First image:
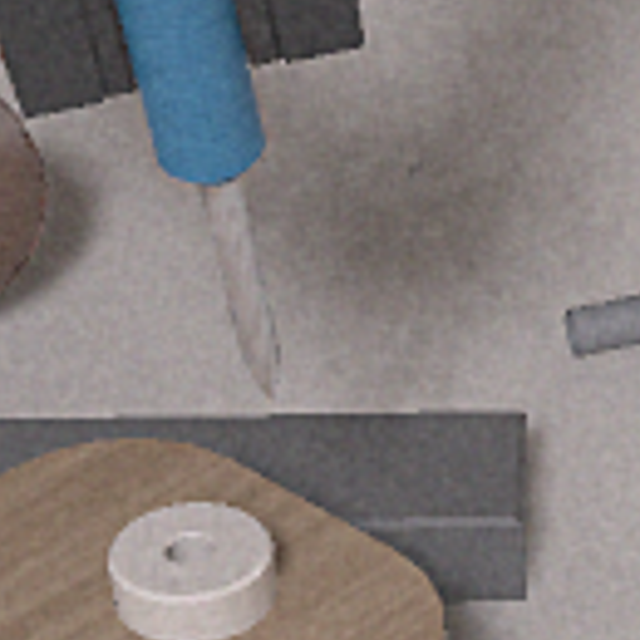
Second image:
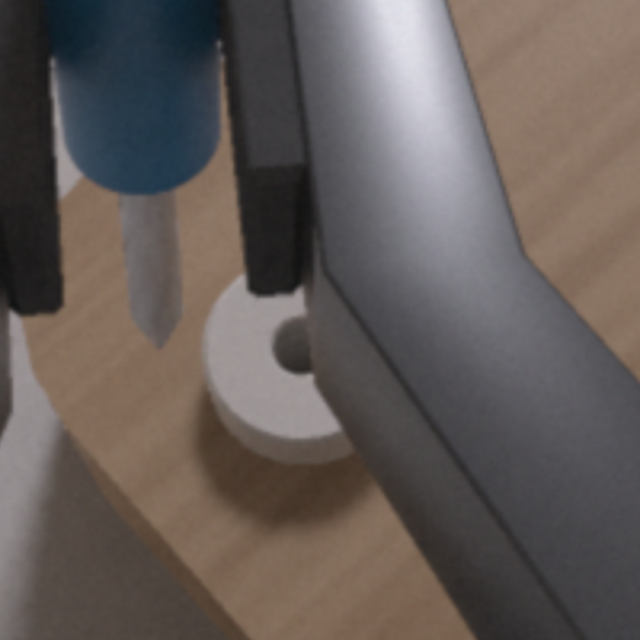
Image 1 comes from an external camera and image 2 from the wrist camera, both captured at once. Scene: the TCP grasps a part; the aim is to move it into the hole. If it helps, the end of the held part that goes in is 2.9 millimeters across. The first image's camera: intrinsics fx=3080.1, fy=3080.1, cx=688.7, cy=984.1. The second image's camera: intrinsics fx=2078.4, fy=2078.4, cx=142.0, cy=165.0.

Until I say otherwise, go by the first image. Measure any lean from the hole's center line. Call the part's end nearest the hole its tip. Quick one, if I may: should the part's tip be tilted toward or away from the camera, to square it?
Toward

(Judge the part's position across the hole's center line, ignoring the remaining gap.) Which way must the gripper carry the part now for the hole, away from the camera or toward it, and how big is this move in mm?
Toward the camera, 3 mm.

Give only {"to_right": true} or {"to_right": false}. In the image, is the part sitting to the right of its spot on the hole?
{"to_right": true}

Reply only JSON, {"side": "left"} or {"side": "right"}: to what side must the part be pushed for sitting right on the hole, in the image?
{"side": "left"}

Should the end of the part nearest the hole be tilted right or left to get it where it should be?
left

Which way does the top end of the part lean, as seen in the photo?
Left

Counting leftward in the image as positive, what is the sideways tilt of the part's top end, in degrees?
5°
